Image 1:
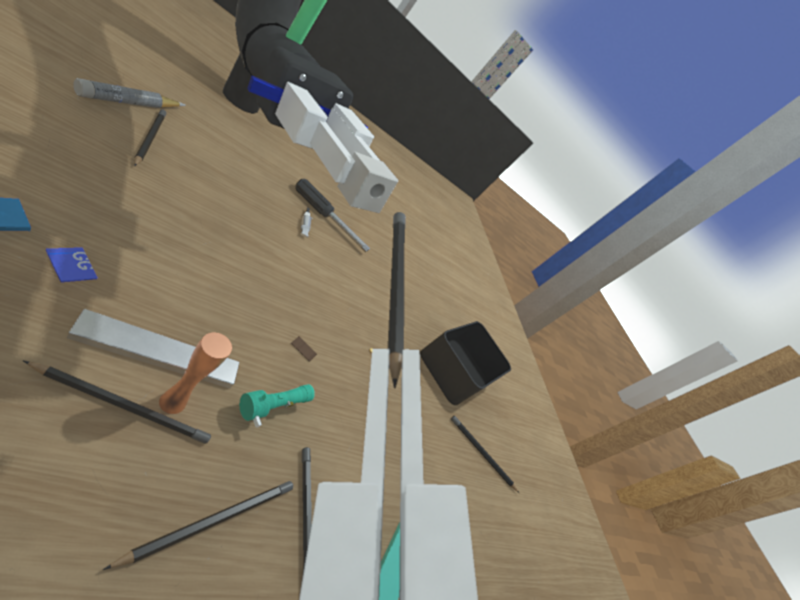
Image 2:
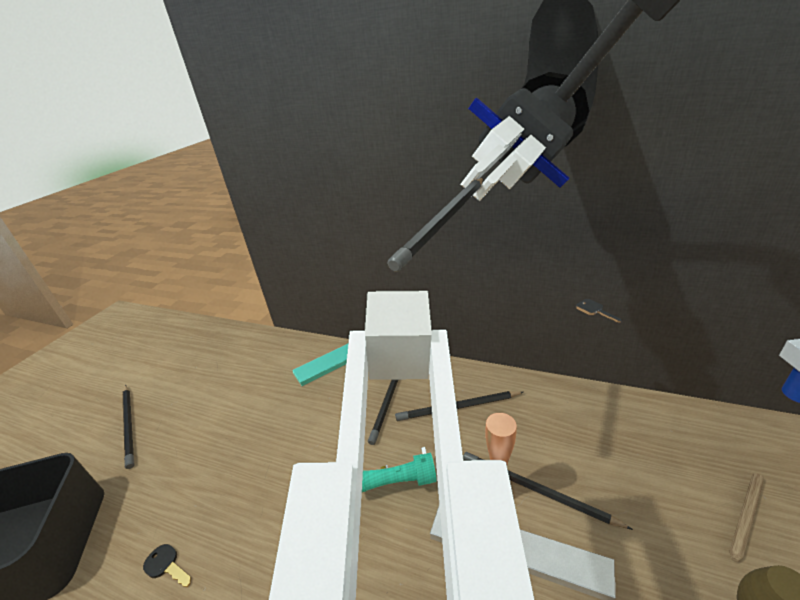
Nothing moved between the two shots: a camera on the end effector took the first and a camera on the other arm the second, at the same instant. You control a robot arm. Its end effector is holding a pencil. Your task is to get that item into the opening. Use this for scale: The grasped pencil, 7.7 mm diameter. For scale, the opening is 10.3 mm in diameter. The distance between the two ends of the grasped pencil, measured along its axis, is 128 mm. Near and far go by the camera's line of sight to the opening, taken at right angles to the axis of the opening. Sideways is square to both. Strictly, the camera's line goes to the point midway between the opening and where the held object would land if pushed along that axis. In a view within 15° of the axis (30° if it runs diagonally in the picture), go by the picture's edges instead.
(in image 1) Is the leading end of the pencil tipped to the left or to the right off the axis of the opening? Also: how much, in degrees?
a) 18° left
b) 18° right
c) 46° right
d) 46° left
b
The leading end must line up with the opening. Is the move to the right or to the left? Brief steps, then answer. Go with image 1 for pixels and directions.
Leading end at (399, 216), opening at (377, 191)
Gap along the axis ≈ 28.8 mm
Pushed straight in, it lands at (379, 190)
Its miss has a component of 2.0 px to the right
Scale that way ≈ 1.56 px/mm
Offset = 2.0 / 1.56 = 1.3 mm
So: left
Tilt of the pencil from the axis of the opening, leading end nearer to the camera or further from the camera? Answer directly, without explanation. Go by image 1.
further
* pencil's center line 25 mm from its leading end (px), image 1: (398, 238)
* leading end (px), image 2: (393, 265)
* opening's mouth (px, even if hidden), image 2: (396, 309)
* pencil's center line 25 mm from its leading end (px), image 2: (417, 242)
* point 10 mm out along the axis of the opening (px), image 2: (396, 293)
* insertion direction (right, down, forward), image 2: [0.01, 0.68, -0.73]
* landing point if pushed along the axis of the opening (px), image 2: (393, 308)
